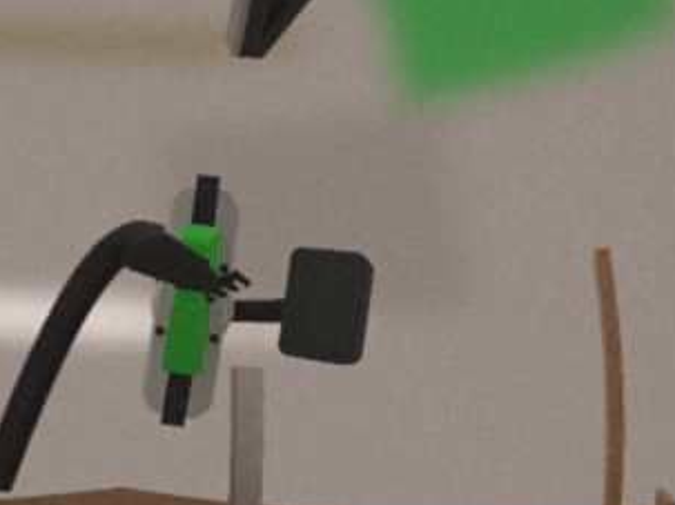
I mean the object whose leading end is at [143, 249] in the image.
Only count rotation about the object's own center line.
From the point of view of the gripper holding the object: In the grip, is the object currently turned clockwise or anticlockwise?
clockwise
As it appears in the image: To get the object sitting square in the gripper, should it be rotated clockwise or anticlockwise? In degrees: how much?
31 deg clockwise
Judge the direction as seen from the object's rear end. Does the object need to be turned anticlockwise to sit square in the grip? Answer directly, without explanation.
yes
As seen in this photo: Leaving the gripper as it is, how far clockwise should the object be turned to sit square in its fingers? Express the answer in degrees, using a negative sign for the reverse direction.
31
